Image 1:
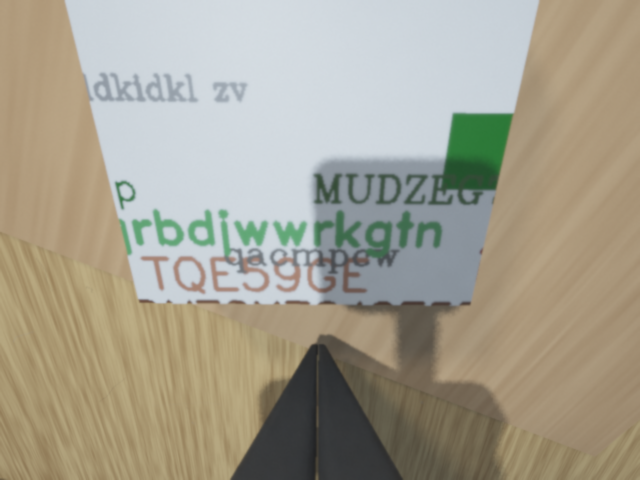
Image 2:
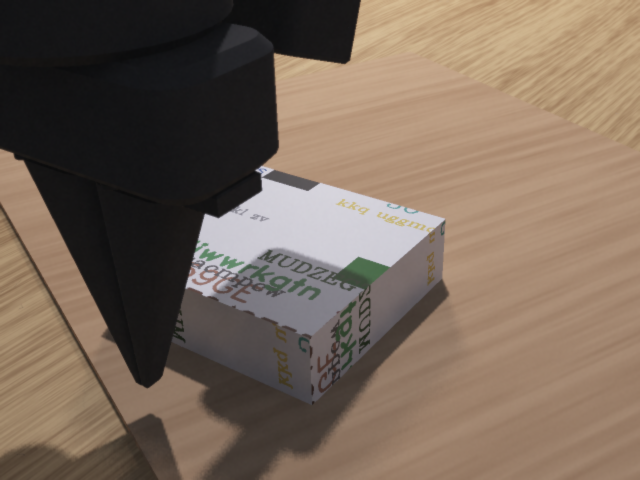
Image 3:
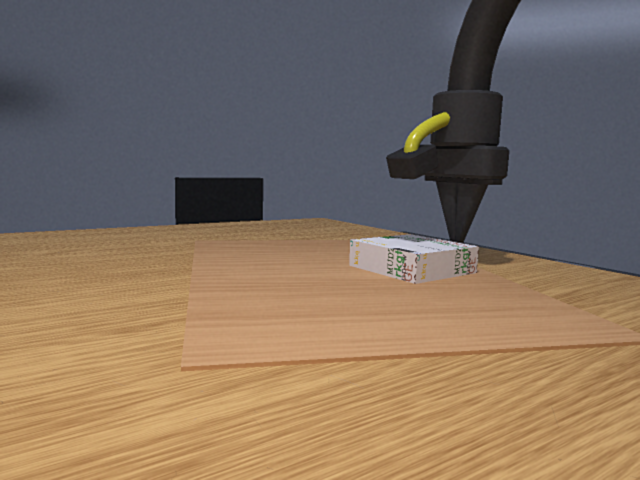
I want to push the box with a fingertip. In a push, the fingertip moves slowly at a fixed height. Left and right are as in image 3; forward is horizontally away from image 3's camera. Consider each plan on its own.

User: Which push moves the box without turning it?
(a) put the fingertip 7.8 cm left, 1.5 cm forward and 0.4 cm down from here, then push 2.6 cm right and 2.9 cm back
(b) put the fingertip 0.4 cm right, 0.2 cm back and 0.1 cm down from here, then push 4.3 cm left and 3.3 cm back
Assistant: (b)
